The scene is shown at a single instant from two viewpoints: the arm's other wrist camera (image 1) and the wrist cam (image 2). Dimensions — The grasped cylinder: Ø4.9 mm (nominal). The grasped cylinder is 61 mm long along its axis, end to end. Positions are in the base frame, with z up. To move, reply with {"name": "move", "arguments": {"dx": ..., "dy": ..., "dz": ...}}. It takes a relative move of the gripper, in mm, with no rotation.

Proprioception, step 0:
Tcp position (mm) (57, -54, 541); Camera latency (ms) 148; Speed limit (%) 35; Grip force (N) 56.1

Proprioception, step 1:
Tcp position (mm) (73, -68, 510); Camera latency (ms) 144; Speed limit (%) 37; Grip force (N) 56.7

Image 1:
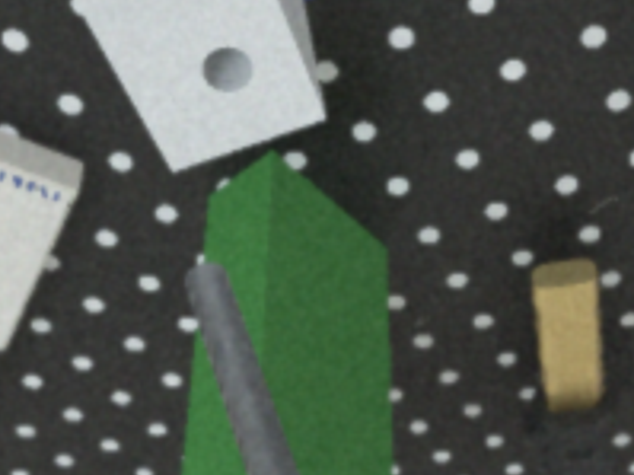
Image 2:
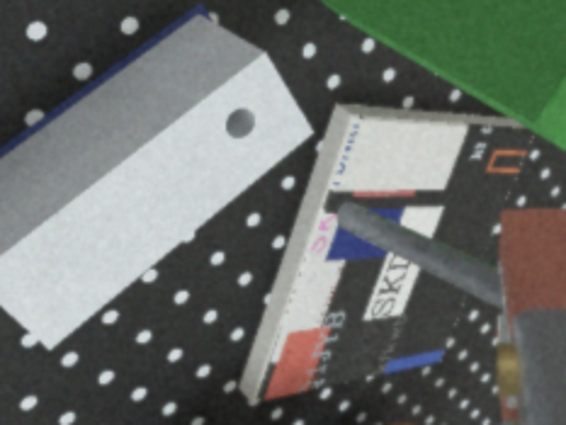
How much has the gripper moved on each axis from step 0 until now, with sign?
(16, -14, -31)

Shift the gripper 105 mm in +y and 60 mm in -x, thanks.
{"name": "move", "arguments": {"dx": -60, "dy": 105, "dz": 0}}
